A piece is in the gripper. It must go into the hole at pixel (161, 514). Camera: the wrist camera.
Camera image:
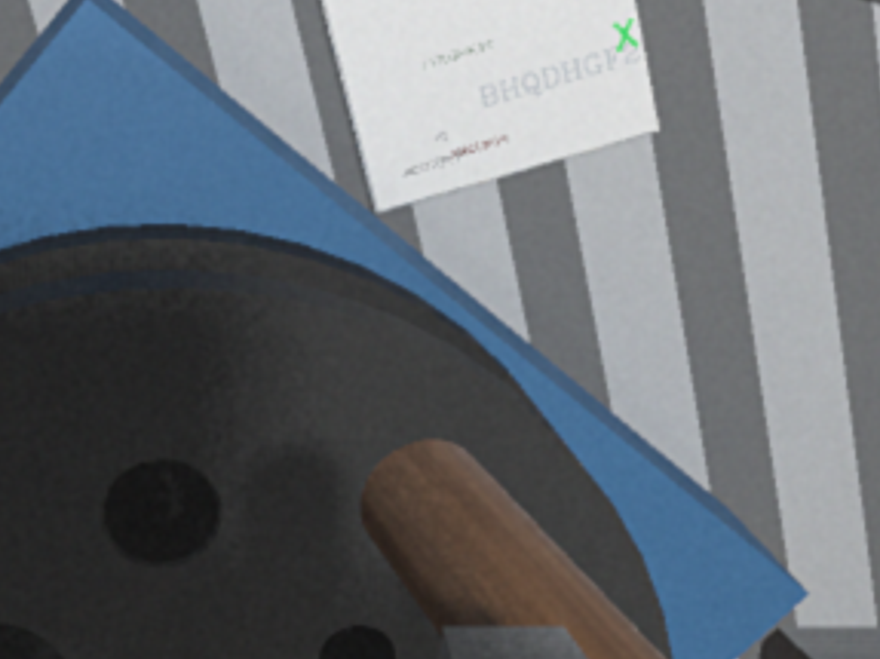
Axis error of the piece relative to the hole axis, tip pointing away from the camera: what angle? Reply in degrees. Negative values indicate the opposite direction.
-4

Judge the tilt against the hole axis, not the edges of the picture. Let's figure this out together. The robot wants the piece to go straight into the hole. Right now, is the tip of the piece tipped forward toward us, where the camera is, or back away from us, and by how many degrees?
Forward toward us, 4 degrees.

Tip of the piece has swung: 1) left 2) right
1

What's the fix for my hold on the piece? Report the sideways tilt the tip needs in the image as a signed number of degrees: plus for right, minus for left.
9°

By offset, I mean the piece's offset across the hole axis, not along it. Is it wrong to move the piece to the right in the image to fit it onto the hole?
Yes

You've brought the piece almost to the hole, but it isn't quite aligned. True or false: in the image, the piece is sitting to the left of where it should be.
False

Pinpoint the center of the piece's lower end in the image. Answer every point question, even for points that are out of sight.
(415, 490)

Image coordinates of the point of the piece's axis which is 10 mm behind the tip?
(480, 569)

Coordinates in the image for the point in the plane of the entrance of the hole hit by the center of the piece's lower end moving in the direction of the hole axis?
(332, 324)

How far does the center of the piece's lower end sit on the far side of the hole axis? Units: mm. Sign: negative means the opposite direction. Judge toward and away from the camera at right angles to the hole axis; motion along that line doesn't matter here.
-15

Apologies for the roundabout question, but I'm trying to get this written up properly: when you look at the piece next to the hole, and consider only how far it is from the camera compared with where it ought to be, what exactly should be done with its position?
Move it farther from the camera

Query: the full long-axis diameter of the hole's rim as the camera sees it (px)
115

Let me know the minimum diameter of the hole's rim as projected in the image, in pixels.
101
